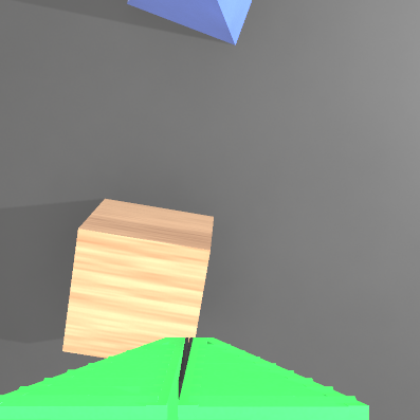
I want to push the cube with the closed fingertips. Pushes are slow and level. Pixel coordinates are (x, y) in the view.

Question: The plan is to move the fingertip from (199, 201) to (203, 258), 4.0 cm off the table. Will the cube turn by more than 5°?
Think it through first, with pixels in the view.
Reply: In the view, it goes mostly down.
The center of mass is at (144, 278). Projected to the push's height, it's at (139, 290).
The push's line passes right of the center of mass.
Pushing down, right of the center of mass, turns it clockwise.
Answer: Yes.
